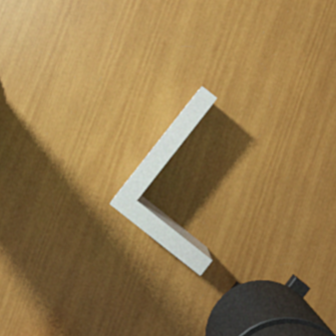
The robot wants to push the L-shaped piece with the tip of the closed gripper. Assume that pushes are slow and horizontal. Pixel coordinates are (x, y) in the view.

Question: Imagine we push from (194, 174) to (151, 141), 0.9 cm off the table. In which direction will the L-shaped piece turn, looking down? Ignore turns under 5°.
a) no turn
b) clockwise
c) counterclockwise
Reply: c
